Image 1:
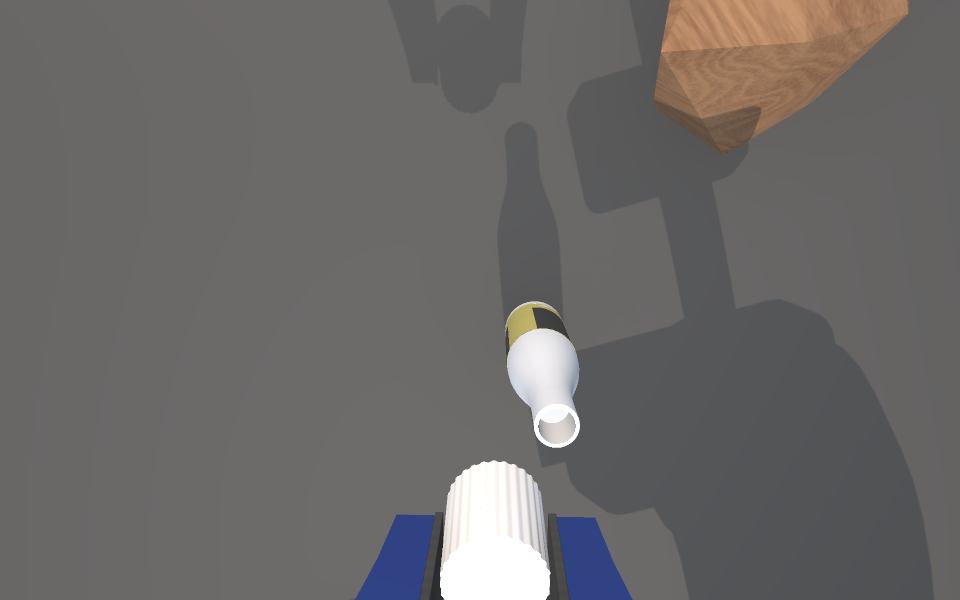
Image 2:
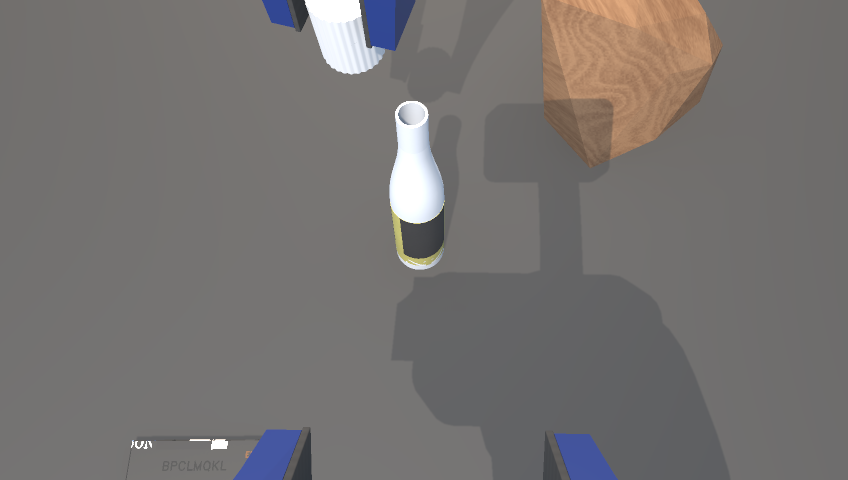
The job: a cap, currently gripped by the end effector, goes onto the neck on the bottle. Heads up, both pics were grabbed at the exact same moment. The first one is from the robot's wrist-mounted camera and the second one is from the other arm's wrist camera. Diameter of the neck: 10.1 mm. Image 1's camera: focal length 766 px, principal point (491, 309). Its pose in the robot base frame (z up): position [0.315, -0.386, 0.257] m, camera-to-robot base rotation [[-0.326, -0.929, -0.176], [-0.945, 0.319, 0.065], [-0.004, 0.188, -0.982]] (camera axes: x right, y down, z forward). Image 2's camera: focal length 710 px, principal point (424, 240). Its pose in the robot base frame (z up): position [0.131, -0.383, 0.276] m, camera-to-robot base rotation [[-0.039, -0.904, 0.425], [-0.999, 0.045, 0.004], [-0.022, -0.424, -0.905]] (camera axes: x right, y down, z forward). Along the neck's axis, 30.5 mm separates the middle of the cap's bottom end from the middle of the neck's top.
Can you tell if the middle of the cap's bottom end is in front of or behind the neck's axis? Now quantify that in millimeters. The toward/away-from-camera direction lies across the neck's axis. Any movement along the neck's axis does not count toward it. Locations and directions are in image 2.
2.1 mm behind
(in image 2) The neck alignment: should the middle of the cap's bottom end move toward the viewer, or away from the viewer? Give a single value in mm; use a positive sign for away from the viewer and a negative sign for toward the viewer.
-2.1
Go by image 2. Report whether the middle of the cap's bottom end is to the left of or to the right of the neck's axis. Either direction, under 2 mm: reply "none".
left
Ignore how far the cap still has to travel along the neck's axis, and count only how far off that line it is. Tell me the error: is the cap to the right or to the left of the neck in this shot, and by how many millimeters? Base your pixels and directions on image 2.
To the left, 14.0 millimeters
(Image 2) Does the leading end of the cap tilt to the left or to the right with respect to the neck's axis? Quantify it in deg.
3° right
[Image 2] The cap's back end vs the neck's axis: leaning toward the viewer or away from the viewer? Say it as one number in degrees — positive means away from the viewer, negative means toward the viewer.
-7
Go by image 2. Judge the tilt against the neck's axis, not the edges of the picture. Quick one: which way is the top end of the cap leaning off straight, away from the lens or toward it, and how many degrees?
Toward the lens, 7°
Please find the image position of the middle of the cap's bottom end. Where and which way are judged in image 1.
(494, 502)
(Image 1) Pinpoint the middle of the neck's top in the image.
(557, 426)
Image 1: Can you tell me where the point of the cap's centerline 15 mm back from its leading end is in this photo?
(495, 554)
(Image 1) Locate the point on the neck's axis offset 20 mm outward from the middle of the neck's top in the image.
(565, 461)
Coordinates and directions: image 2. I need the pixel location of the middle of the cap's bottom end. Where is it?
(353, 45)
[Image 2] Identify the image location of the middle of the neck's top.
(411, 114)
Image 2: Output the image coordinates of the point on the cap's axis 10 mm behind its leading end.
(348, 23)
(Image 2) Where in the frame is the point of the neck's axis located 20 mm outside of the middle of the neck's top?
(408, 71)
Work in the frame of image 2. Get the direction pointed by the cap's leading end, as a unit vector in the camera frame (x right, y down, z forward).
[0.05, 0.31, 0.95]
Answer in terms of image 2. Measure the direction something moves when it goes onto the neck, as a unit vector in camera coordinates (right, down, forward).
[0.02, 0.42, 0.91]
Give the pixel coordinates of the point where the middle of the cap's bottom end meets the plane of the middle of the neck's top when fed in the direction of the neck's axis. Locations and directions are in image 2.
(365, 113)
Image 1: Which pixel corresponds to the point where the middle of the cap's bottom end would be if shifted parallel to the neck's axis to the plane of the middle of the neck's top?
(494, 442)
